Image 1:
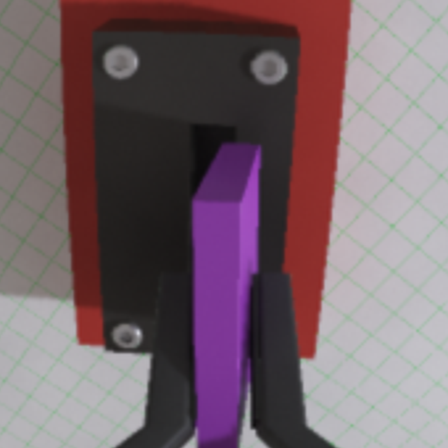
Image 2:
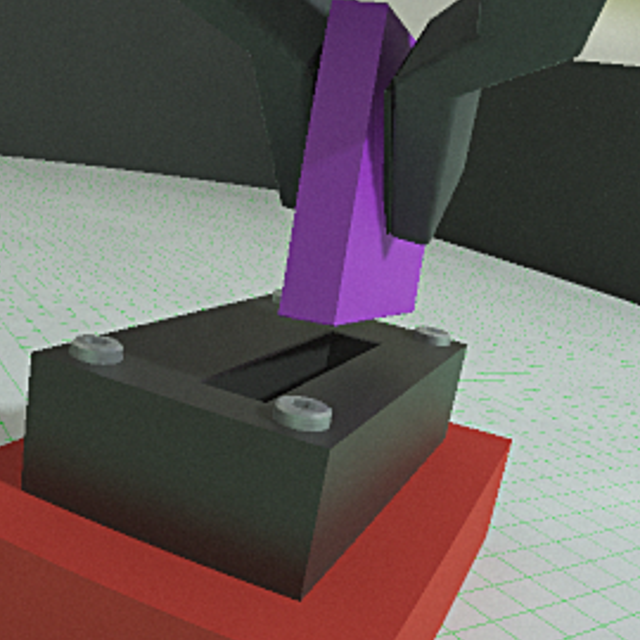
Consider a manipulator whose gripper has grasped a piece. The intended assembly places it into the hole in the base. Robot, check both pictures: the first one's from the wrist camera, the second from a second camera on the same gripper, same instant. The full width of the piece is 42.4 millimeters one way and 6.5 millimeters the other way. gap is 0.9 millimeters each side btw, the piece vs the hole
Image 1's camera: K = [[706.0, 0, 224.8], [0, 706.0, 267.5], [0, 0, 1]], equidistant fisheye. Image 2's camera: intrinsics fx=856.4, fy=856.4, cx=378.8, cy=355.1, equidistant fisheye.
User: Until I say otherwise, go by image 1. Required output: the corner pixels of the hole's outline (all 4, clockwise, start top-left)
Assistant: (191, 124), (235, 126), (226, 328), (187, 326)

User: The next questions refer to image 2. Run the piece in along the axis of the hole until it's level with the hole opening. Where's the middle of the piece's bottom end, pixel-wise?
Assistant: (345, 371)

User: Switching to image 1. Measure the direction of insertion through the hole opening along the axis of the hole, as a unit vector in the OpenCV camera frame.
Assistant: [0.05, -0.46, 0.89]

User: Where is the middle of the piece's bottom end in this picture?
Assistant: (239, 254)

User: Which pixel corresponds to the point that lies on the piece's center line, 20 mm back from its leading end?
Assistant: (228, 298)

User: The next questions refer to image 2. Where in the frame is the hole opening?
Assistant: (305, 359)

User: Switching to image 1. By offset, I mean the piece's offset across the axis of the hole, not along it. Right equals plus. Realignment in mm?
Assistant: -6.1 mm

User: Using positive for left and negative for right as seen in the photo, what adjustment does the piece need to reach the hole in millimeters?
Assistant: +6.1 mm

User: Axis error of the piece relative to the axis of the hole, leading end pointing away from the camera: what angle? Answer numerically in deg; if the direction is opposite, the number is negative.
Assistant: 5

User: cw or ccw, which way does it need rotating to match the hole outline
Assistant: cw

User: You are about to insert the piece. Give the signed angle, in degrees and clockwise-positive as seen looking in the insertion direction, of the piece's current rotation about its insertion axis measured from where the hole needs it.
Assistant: -2°

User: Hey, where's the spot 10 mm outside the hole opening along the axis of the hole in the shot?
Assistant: (206, 255)

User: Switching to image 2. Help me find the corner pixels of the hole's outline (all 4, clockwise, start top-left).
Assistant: (200, 381), (332, 330), (380, 343), (265, 401)

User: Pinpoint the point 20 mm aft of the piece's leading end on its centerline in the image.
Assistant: (382, 164)

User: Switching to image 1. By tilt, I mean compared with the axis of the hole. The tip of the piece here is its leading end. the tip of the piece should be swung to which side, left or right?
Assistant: left

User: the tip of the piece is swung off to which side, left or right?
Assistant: right

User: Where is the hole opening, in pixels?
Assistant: (210, 233)

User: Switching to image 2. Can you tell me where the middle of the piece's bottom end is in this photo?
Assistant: (357, 314)

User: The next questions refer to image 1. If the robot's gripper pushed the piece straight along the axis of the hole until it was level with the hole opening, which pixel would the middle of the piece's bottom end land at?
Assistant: (240, 236)

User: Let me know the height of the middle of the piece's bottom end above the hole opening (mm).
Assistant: 8.0

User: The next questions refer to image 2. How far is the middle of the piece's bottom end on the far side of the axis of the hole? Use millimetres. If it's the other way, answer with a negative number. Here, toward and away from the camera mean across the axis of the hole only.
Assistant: -2.2

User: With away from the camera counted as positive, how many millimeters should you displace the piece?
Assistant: 2.2 mm

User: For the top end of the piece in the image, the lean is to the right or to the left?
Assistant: left

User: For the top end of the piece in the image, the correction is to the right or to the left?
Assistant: right
